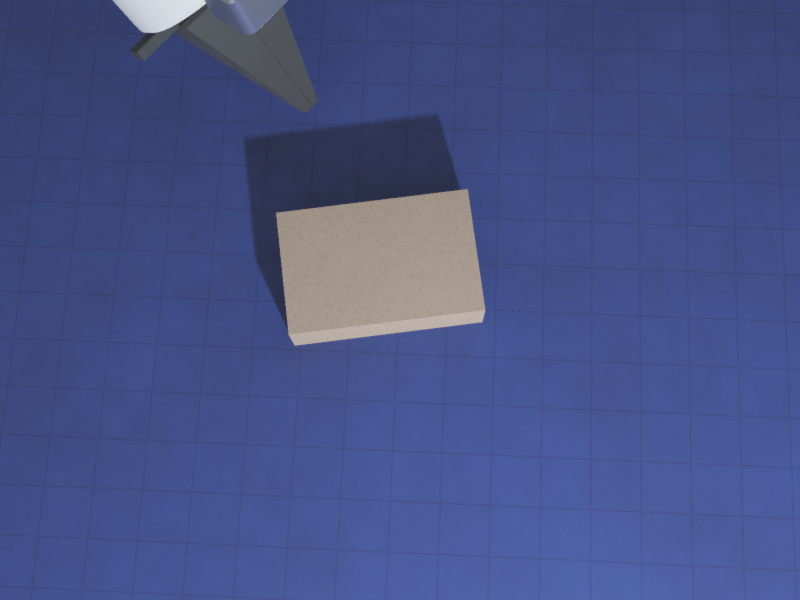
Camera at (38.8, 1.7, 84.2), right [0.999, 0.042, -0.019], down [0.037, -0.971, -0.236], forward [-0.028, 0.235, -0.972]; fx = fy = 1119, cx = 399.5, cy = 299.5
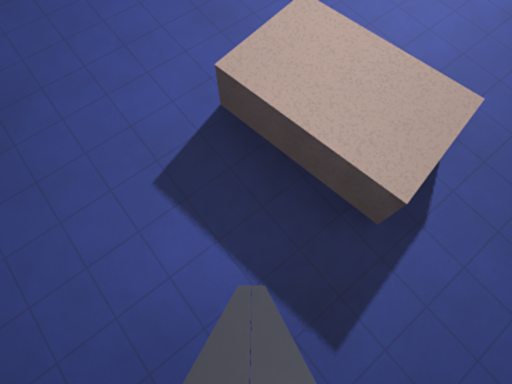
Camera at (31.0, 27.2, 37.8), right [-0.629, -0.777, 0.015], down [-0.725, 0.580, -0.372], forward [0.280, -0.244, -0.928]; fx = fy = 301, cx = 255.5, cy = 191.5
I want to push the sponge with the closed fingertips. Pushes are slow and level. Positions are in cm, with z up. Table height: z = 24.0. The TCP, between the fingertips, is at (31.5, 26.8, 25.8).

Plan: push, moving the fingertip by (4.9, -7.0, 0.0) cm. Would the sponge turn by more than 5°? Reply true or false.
true

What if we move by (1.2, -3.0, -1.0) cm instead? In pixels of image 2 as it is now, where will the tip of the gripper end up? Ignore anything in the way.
(288, 227)

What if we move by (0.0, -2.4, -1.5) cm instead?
(293, 259)
